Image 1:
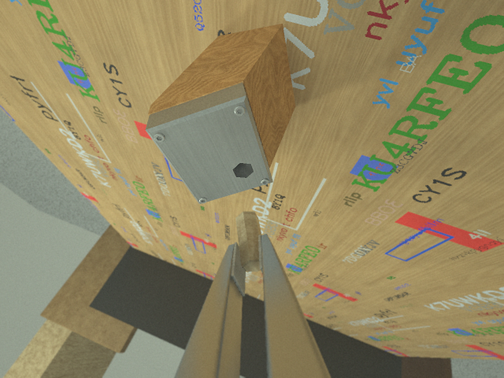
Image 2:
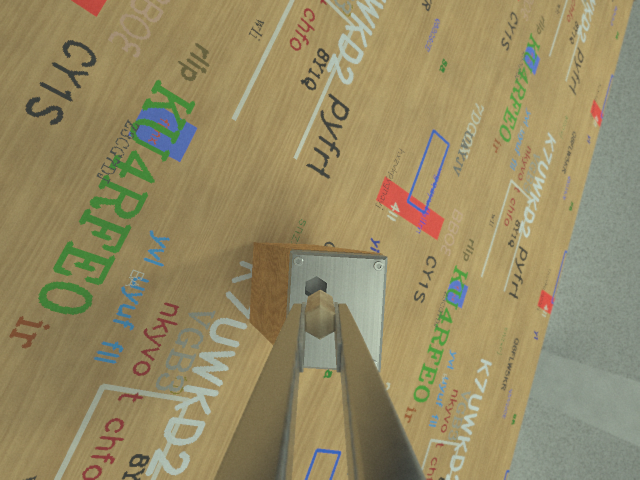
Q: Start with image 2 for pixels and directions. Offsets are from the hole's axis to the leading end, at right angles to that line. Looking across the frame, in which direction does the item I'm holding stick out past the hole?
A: To the right.
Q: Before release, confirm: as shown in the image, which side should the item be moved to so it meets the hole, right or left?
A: Left
